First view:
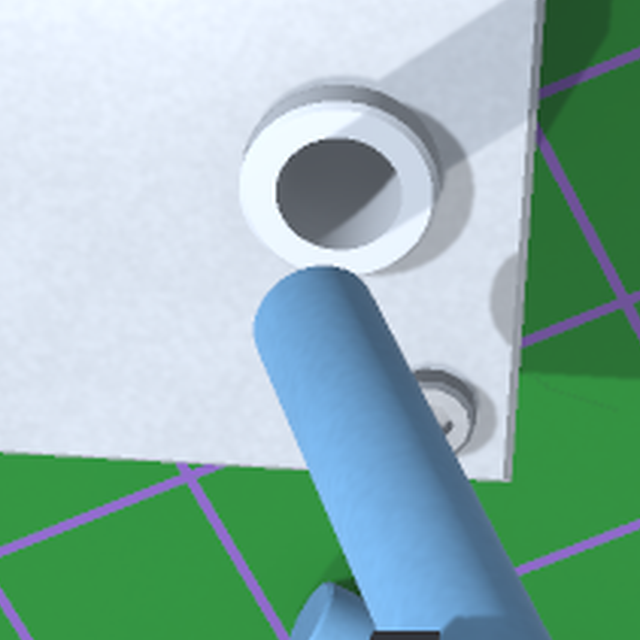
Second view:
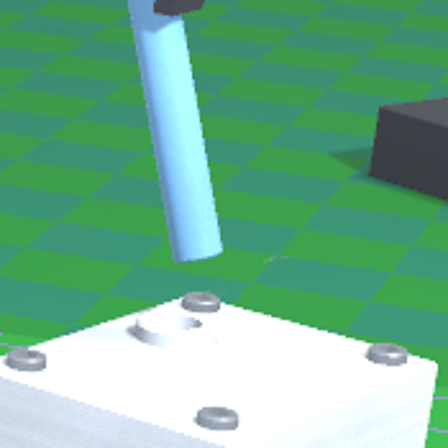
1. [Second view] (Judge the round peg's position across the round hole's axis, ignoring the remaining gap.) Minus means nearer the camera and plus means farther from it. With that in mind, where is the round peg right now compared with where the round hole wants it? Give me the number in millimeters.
+2.0 mm

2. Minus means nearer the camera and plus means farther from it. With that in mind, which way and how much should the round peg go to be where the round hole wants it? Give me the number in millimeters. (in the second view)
-2.0 mm

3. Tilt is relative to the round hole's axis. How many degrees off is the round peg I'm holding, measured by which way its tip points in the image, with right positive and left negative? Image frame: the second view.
17°

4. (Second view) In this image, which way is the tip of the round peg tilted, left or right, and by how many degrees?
Right, 17 degrees

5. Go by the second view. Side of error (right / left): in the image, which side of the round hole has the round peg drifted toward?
Right

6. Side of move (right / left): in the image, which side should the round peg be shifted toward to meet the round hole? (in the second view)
Left

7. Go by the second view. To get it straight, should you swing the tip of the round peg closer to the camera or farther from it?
farther

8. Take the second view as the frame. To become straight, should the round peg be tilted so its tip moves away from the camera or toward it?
It should be tilted so its tip moves away from the camera.

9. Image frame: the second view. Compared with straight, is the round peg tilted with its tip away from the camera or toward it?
It's tilted with its tip toward the camera.
